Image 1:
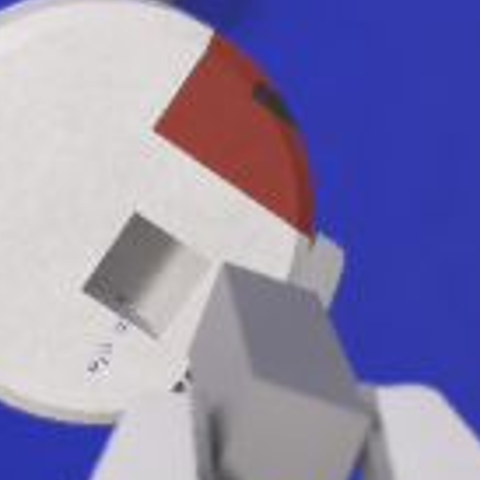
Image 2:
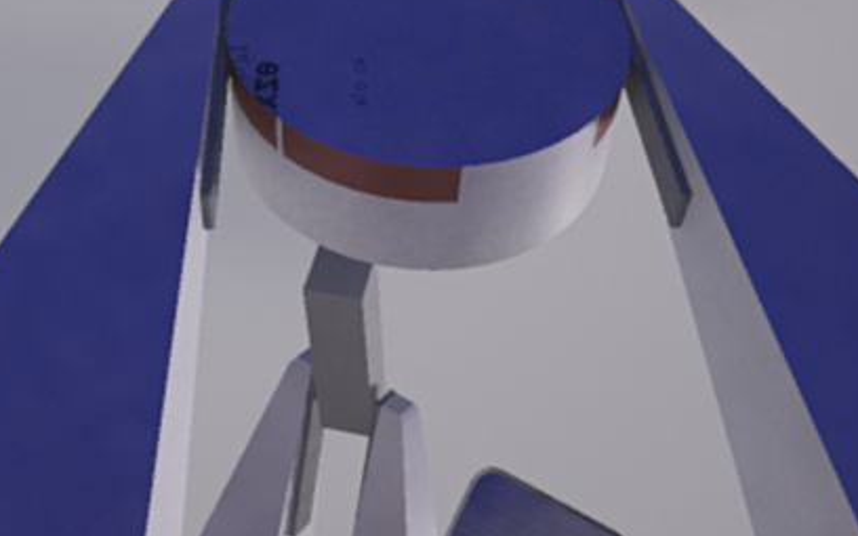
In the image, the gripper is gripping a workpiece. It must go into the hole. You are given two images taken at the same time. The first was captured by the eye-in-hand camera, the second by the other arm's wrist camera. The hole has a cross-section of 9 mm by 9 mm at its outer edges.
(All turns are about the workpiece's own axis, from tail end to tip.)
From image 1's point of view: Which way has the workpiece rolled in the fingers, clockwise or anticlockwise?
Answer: Clockwise
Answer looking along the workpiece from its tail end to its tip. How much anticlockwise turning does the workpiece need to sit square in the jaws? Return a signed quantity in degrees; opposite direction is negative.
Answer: 20.8
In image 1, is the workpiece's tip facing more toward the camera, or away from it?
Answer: Away
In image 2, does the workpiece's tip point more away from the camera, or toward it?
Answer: Toward
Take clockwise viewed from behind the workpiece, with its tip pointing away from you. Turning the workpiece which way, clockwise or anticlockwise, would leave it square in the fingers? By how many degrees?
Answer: Anticlockwise, 20.8°
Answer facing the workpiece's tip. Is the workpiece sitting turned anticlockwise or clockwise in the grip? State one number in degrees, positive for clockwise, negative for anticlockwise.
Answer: -20.8
